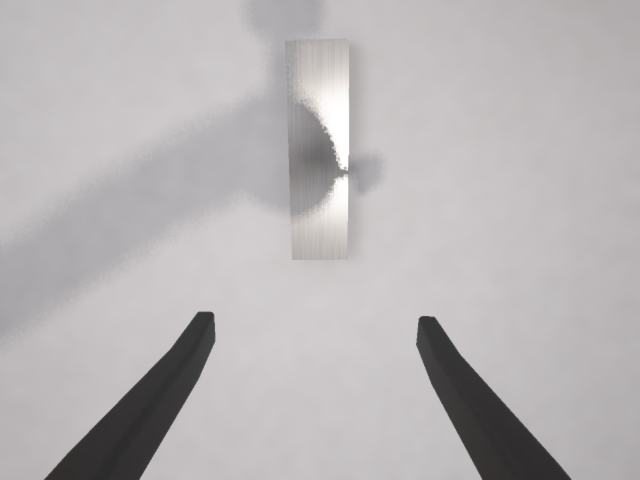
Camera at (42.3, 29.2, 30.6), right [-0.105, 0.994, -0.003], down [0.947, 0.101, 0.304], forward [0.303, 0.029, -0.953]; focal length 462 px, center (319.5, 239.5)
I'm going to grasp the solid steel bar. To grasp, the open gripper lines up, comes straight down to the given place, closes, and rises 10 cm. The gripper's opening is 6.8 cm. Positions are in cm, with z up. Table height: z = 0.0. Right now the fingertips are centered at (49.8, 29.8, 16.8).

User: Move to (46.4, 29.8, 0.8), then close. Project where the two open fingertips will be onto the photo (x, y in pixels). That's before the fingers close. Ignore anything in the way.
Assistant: (270, 158) and (376, 161)

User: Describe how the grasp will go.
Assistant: It's held firmly, and lifts cleanly.

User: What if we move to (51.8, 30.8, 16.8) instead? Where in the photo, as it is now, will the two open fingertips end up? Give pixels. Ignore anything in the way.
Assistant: (239, 380) and (434, 384)

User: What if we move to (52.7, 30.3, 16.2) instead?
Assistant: (229, 390) and (414, 394)

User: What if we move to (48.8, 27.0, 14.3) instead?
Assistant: (154, 264) and (334, 267)

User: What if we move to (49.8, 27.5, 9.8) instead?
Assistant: (197, 252) and (339, 255)

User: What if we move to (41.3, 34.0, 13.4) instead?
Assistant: (363, 75) and (556, 80)

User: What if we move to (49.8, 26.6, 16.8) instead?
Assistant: (116, 318) and (320, 322)

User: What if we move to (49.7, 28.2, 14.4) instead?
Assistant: (186, 290) and (364, 294)

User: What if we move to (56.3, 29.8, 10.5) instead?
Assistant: (237, 380) and (371, 382)
